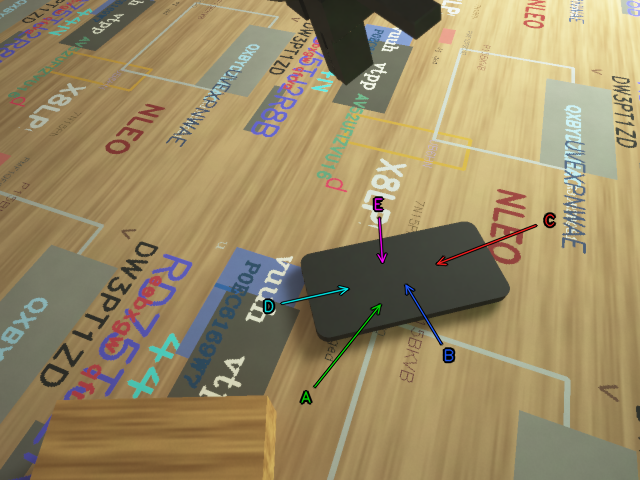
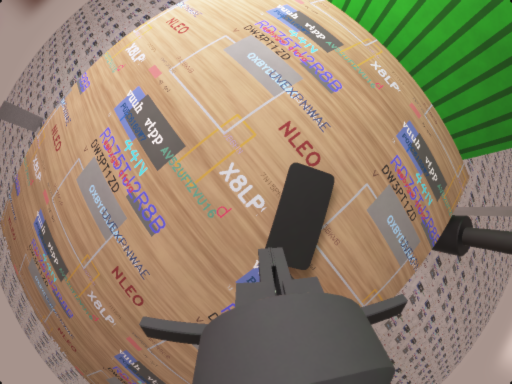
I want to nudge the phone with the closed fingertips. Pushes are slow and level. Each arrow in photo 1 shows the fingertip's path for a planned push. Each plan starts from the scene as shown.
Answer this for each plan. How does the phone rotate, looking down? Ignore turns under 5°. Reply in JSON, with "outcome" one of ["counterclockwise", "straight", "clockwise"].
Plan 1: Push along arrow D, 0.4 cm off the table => {"outcome": "straight"}
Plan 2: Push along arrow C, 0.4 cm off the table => {"outcome": "straight"}
